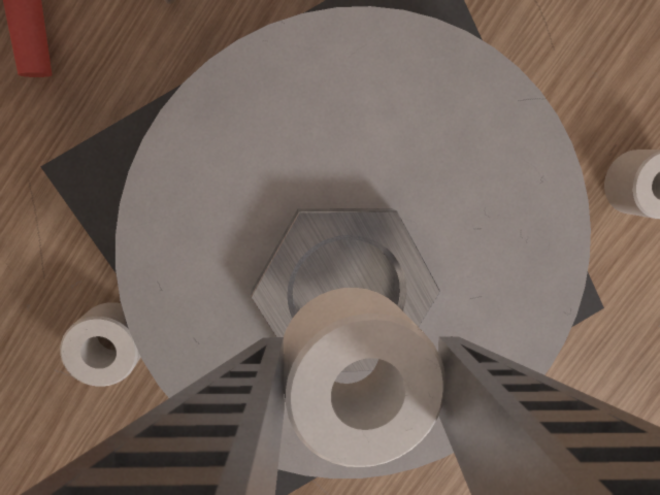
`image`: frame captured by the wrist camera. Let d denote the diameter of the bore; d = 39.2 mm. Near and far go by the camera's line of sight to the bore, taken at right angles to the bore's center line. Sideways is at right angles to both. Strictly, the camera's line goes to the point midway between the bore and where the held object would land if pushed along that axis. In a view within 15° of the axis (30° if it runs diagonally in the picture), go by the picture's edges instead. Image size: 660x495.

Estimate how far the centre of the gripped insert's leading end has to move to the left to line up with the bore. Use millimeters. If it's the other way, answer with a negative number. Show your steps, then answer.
Leading end at (348, 353), bore at (347, 294)
Gap along the axis ≈ 50.5 mm
Pushed straight in, it lands at (327, 297)
Its miss has a component of 20.1 px to the left
Scale that way ≈ 2.8 px/mm
Offset = 20.1 / 2.8 = 7.2 mm
So: -7.2
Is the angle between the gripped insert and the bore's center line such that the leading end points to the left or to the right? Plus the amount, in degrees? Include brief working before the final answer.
Leading end at (348, 353)
20 mm back along its center line: (365, 388)
If it were straight, that would be at (362, 390)
The difference has a component of 3.4 px to the right
At about 4.61 px/mm, that's 3.4 / 4.61 = 0.7 mm
Its back end leans asin(0.7 / 20) = 2° that way, so its leading end points to the left
So: Left, 2°
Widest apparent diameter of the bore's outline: 109 px
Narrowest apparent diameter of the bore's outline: 104 px
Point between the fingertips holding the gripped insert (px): (360, 373)
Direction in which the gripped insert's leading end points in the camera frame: [-0.15, -0.17, 0.98]
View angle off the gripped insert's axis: 24°
